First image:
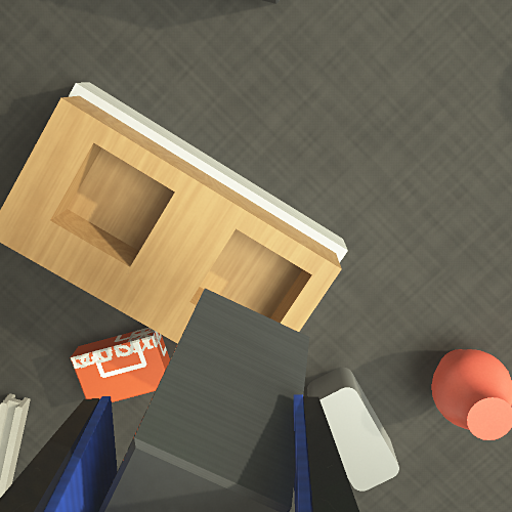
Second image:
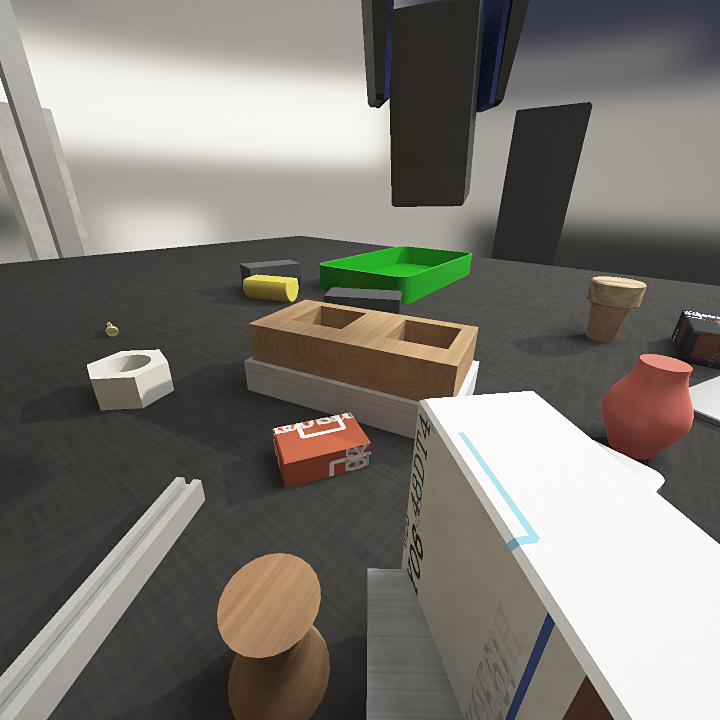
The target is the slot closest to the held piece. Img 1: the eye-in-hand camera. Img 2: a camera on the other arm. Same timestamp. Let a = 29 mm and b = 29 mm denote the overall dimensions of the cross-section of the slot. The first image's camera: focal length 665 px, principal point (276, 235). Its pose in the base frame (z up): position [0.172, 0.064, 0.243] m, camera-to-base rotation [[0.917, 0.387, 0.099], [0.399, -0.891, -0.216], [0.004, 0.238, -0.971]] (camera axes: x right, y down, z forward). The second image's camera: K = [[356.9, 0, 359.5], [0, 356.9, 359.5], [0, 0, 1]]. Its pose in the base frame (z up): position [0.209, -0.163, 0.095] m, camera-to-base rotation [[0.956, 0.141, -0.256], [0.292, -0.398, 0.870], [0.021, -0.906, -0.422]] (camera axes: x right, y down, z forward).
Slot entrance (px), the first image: (250, 288)
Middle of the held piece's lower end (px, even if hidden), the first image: (234, 355)
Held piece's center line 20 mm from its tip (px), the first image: (219, 403)
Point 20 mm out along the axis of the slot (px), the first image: (248, 309)
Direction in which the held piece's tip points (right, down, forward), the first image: [0.10, -0.35, 0.93]
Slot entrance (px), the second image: (424, 332)
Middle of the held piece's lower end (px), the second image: (432, 200)
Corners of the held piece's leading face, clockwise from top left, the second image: (394, 207), (408, 196), (467, 195), (461, 206)
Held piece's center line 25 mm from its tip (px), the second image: (434, 128)
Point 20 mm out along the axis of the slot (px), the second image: (429, 291)
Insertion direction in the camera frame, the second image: [-0.02, 0.91, 0.42]
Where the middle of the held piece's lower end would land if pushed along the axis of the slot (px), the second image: (419, 331)
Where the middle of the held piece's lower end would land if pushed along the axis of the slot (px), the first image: (244, 282)

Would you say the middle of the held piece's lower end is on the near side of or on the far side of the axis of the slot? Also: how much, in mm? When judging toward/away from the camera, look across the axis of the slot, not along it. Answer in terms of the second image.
Far side, 1.2 mm

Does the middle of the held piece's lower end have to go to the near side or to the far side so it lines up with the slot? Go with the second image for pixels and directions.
Near side

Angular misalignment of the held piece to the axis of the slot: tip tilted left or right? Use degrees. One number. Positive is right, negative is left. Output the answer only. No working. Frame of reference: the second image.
3.6

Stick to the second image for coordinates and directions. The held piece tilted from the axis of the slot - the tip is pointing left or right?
Right

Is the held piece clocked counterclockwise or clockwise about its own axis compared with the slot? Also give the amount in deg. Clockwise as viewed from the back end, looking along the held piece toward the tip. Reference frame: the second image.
Counterclockwise, 6.6°

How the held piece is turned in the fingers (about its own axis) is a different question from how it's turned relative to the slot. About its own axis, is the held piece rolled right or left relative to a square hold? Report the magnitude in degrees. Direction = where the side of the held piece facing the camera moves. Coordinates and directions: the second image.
Left, 25.8°

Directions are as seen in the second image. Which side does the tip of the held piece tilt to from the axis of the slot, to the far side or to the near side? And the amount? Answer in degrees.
Far side, 8.3°

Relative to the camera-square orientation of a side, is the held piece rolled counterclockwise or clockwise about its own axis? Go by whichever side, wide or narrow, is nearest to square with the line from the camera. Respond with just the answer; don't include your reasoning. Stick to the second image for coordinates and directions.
Clockwise

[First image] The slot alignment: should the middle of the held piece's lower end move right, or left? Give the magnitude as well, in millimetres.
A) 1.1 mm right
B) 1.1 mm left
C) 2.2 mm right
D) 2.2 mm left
C

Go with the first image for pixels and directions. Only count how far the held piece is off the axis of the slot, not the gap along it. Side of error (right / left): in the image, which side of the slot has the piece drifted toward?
Left

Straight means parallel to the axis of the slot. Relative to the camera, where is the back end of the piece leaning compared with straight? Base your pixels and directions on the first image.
Away from the camera

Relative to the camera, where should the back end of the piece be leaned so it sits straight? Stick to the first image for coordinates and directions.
Toward the camera

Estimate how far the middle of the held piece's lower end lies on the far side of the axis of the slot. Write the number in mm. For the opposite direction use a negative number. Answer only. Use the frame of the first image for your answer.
-1.7
